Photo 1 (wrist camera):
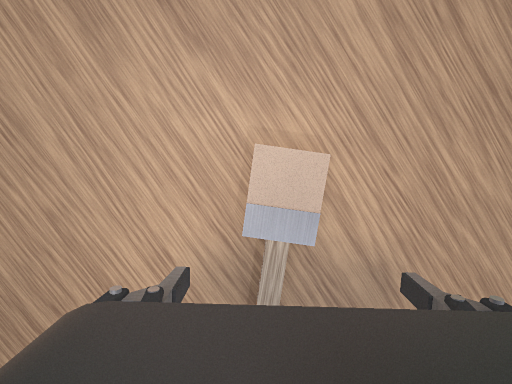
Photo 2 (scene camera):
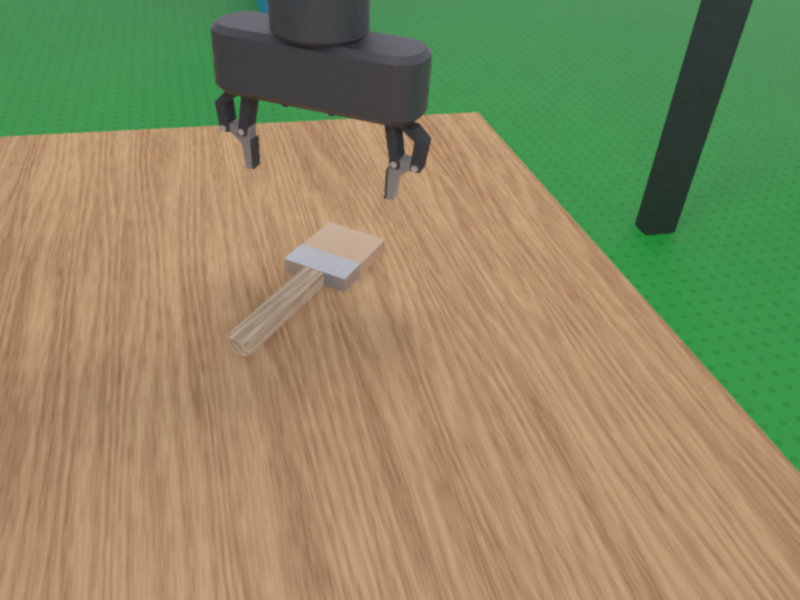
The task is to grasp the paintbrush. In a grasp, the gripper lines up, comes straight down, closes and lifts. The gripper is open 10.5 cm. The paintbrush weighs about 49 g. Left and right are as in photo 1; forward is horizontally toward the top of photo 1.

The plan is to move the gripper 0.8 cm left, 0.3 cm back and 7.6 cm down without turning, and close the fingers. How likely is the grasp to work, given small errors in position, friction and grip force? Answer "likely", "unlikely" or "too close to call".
too close to call
